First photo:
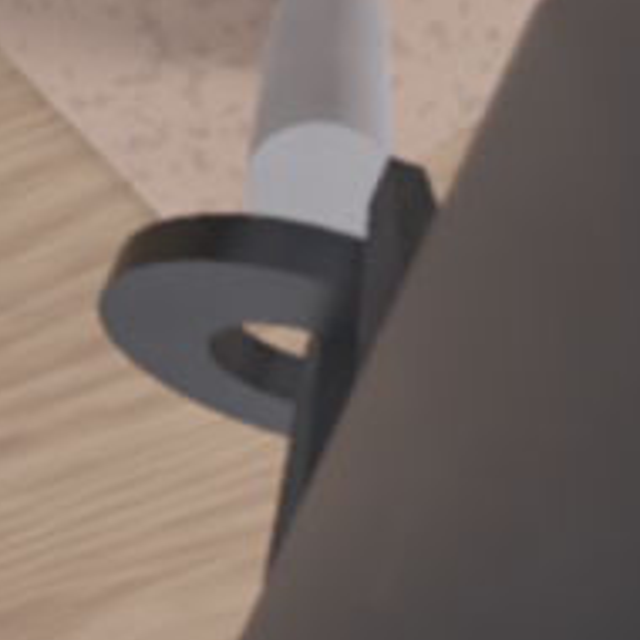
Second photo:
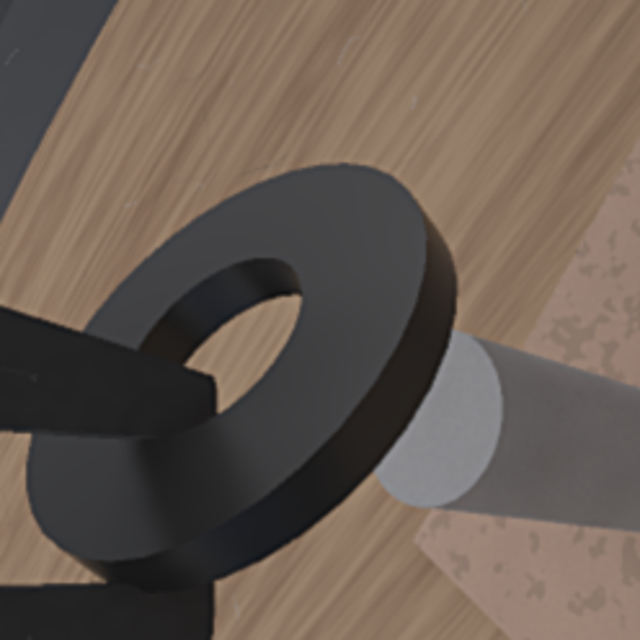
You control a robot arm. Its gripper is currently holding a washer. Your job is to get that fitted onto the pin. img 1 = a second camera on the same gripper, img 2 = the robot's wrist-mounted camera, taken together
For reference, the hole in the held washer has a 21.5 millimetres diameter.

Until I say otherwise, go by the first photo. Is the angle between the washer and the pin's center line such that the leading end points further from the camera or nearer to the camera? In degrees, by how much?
Nearer, 26 degrees
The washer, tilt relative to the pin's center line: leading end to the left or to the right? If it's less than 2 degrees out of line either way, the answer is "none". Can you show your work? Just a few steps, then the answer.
Leading end at (313, 322)
10 mm back along its center line: (289, 405)
If it were straight, that would be at (310, 384)
The difference has a component of 19.8 px to the left
At about 9.22 px/mm, that's 19.8 / 9.22 = 2.1 mm
Its tail end leans asin(2.1 / 10) = 12° that way, so its leading end points to the right
Answer: Right
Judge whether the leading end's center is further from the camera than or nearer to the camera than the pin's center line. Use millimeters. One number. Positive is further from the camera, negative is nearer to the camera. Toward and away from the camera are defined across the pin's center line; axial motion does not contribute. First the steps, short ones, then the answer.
The first photo: leading end at (313, 322), pin at (319, 188)
The second photo: leading end at (244, 380), pin at (429, 417)
Let g be the gap along the axis, d the offset away from the first photo's camera, and s the offset to the right in the first photo
s ≈ 0.3 mm
In the first photo it looks 15.4 mm out along the axis: 0.56 g + 0.83 d = 15.4
In the second photo it looks 0.1 mm across the axis (down is positive): -0.88 d + 0.47 s = 0.1
Solving: g = 27.4 mm, d = 0.0 mm
Answer: 0.0
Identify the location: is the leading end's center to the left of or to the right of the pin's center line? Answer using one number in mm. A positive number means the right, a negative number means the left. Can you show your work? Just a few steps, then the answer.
Leading end at (313, 322), pin at (319, 188)
Gap along the axis ≈ 27.2 mm
Pushed straight on, it lands at (321, 188)
Its miss has a component of 2.2 px to the right
Scale that way ≈ 7.32 px/mm
Offset = 2.2 / 7.32 = 0.3 mm
Answer: 0.3
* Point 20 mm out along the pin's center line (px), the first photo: (313, 281)
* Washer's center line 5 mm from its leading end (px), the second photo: (213, 349)
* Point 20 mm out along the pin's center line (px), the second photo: (300, 391)
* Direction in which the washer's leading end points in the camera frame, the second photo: [0.54, 0.53, 0.66]
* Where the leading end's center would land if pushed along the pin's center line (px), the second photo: (427, 417)
